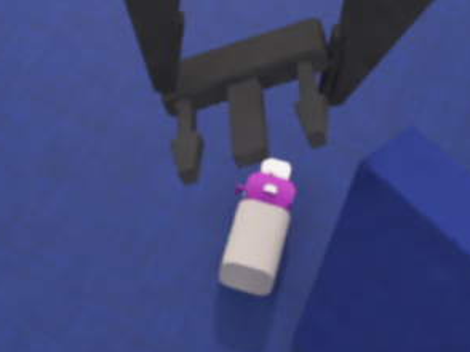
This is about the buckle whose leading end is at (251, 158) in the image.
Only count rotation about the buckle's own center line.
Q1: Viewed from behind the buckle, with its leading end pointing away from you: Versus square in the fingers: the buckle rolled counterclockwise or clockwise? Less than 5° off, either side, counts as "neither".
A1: clockwise
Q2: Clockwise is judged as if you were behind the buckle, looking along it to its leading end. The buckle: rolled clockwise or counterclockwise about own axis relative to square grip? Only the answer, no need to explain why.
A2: clockwise
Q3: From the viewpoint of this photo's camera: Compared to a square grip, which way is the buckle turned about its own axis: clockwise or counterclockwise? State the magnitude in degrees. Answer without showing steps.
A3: 28° counterclockwise
